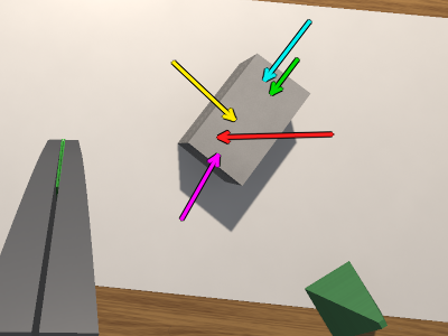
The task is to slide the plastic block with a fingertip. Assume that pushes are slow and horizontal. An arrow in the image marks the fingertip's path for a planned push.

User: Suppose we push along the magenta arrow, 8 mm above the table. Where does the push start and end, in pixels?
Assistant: From (181, 218) to (217, 155)

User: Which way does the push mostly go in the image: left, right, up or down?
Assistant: up

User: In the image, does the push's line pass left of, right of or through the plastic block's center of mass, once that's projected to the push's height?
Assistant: Through it

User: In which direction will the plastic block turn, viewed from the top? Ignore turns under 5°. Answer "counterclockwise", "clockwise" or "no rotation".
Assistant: no rotation
